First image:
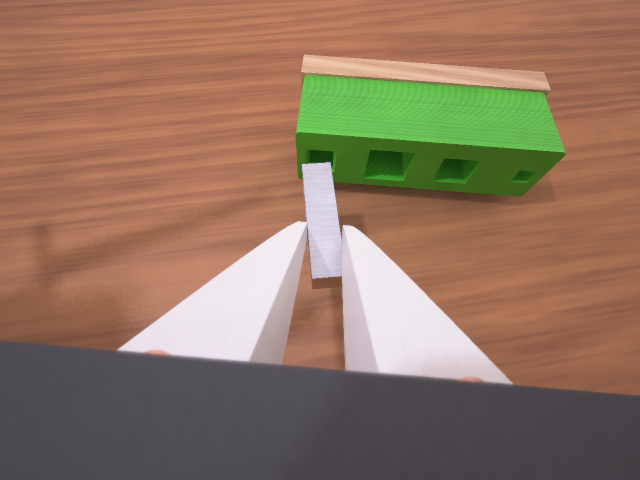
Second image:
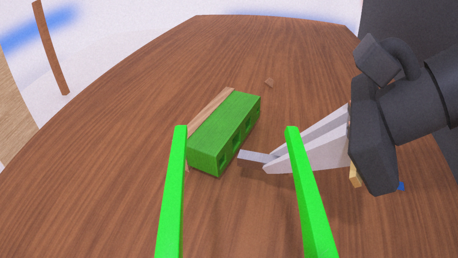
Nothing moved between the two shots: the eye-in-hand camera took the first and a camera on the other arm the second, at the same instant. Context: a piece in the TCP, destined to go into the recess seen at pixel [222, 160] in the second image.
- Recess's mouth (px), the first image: (320, 161)
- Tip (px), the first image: (316, 172)
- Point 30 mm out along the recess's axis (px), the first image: (316, 202)
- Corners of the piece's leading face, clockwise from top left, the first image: (301, 164), (330, 162), (328, 180), (302, 181)
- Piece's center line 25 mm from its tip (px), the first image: (320, 213)
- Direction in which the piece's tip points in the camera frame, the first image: [-0.10, -0.89, 0.45]
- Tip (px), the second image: (238, 157)
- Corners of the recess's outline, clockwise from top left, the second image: (225, 152), (225, 160), (220, 168), (219, 160)
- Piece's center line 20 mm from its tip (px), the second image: (255, 160)
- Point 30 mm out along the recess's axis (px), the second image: (244, 168)
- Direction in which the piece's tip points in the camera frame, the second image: [-0.95, -0.16, 0.25]
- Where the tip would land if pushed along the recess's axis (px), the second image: (221, 151)
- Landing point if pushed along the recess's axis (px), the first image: (319, 139)
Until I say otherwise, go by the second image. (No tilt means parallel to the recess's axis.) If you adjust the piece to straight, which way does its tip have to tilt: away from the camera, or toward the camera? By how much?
Away from the camera, 6 degrees
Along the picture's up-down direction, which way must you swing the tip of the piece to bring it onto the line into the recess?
Upward
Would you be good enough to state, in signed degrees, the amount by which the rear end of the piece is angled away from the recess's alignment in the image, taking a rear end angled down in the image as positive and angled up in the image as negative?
-8°
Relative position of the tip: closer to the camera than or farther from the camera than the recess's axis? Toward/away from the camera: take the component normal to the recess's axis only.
Closer
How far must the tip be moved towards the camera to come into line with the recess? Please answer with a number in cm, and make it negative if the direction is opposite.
-1.4
